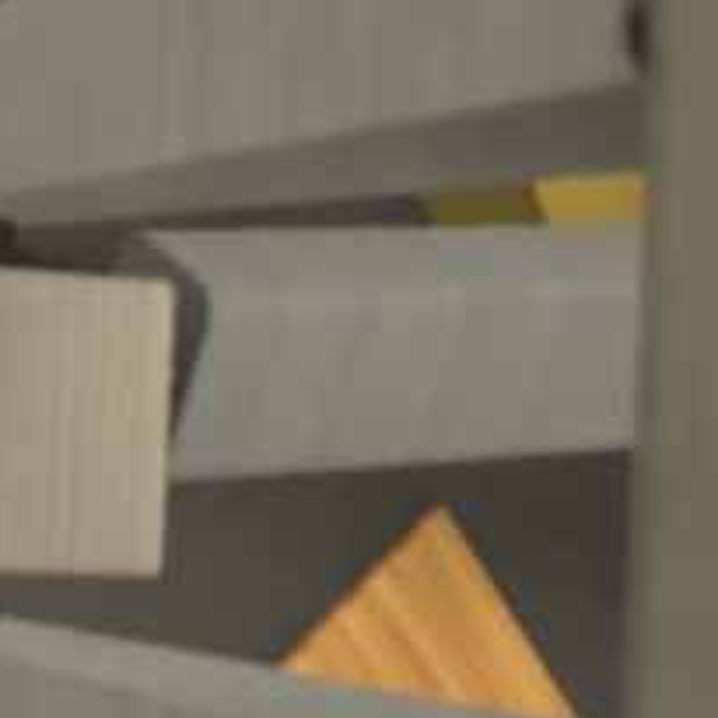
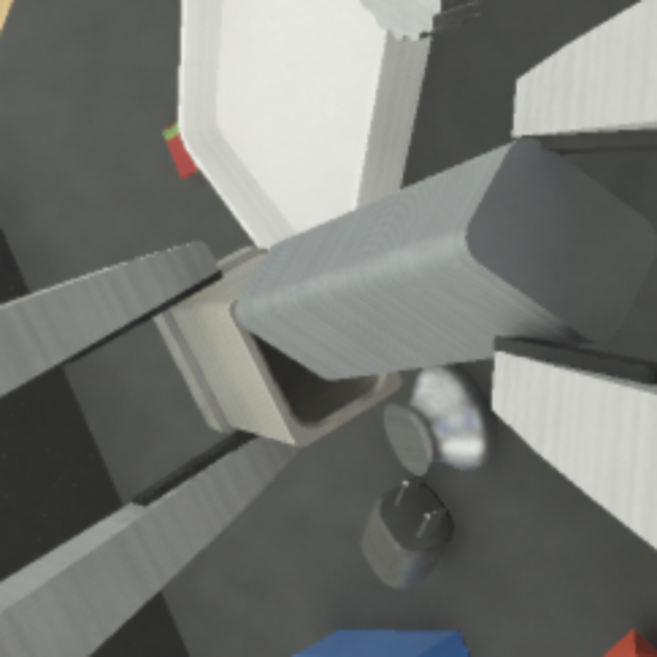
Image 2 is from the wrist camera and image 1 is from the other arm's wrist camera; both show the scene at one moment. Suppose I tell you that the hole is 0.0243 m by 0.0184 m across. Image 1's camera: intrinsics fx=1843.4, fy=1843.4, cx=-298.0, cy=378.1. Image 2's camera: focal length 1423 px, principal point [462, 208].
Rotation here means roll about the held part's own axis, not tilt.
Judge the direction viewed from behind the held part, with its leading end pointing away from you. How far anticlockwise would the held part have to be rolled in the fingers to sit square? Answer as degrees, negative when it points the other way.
29
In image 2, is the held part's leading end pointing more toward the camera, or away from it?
away
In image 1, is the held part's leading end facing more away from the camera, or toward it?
toward
